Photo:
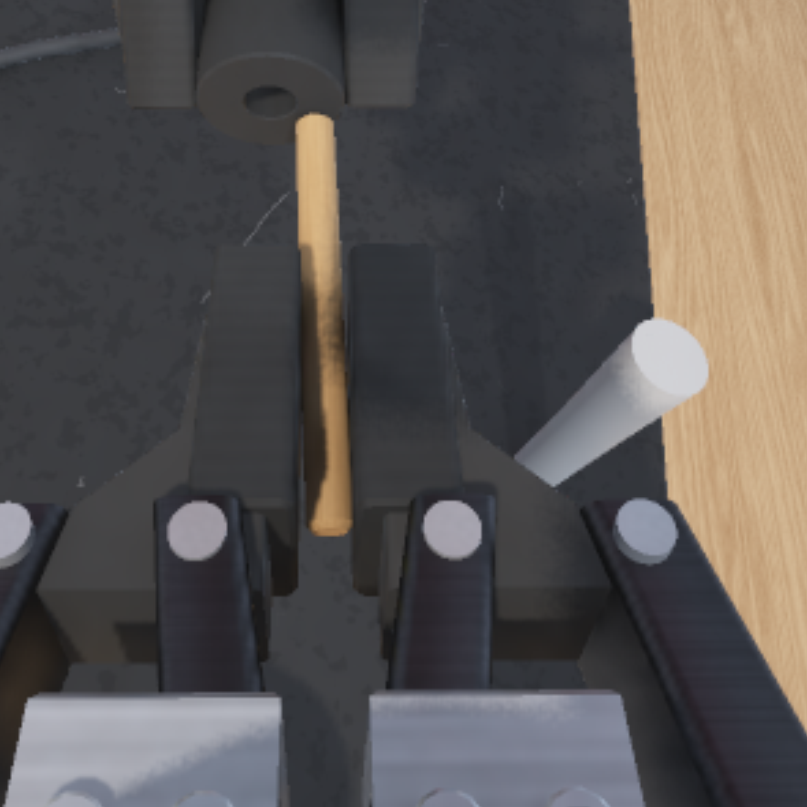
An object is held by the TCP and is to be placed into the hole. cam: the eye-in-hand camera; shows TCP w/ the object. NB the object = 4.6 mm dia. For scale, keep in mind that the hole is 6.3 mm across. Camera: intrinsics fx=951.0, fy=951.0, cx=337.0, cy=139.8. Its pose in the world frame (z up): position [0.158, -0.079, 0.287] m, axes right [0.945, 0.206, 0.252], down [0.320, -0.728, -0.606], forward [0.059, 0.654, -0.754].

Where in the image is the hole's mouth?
(270, 103)
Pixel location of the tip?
(314, 121)
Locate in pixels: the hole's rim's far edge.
(270, 118)
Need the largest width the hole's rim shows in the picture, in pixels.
52 px
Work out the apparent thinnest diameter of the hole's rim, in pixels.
32 px
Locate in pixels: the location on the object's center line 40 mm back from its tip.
(327, 446)
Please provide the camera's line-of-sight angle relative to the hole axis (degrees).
52 degrees
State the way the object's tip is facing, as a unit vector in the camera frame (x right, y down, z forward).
[-0.04, -0.81, 0.58]
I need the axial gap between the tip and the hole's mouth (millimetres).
1 mm
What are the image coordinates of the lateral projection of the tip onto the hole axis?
(270, 110)
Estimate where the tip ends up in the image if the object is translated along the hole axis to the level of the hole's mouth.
(314, 114)
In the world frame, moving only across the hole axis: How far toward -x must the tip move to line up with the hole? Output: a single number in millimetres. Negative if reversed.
6
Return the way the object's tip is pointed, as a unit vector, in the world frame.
[-0.27, 0.96, 0.04]
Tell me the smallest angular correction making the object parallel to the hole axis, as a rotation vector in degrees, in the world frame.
[0, 0, -2]
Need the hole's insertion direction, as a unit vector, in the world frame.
[-0.23, 0.97, 0.05]
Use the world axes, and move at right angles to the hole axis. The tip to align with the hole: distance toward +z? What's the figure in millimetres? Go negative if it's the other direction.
1
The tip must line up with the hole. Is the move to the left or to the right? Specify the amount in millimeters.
Left, 5 mm
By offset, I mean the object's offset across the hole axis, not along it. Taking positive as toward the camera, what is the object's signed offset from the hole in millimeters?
-2 mm
